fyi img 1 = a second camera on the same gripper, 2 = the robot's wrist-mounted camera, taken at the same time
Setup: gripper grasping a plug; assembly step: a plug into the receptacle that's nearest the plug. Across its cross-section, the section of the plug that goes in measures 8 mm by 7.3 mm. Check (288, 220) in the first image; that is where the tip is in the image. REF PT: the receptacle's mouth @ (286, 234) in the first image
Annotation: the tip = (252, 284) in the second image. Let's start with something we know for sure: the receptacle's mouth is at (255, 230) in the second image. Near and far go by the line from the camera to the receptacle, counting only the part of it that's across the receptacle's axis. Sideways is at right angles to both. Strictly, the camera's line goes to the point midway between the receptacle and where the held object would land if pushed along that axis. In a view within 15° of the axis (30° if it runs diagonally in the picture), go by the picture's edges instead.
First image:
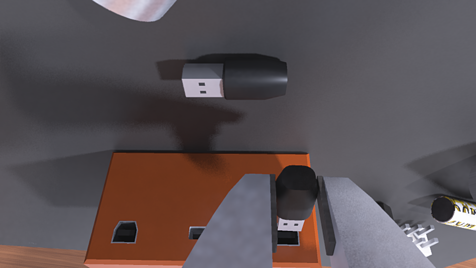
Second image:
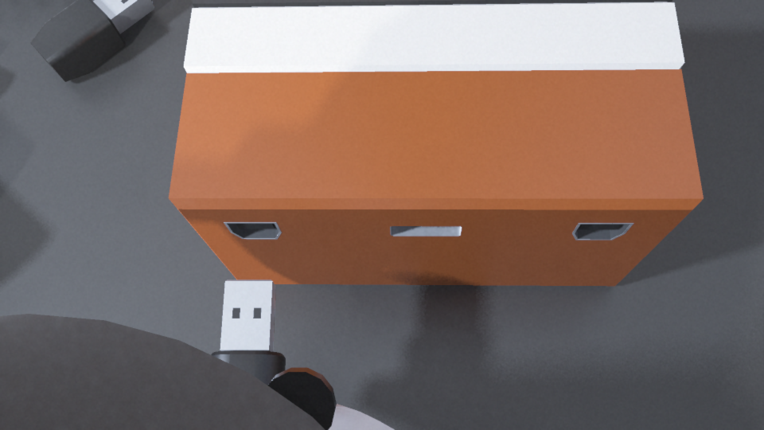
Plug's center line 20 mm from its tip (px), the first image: (294, 194)
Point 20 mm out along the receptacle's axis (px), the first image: (292, 215)
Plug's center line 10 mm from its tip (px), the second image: (249, 342)
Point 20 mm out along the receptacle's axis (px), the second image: (244, 343)
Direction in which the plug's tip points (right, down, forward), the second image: [0.00, -0.95, 0.31]
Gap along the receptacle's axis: 9.3 mm
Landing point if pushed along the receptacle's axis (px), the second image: (257, 234)
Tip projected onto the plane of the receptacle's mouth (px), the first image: (286, 229)
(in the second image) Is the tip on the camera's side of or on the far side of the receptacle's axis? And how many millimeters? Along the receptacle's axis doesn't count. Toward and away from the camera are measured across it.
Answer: 1.8 mm to the far side
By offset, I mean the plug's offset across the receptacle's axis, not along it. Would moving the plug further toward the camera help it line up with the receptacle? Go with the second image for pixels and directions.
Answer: Yes
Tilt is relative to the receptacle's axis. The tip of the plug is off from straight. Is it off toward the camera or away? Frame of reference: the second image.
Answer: toward
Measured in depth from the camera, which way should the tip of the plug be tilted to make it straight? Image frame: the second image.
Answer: Away from the camera
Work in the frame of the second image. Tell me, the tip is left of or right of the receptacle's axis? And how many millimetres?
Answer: 0.4 mm right
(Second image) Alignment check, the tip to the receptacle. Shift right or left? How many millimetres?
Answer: 0.4 mm left
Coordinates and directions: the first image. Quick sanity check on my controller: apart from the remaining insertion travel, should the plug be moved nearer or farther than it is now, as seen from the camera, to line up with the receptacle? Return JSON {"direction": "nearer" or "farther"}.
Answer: {"direction": "nearer"}
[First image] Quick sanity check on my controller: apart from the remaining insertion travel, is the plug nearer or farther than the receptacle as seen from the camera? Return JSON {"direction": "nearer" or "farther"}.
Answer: {"direction": "farther"}
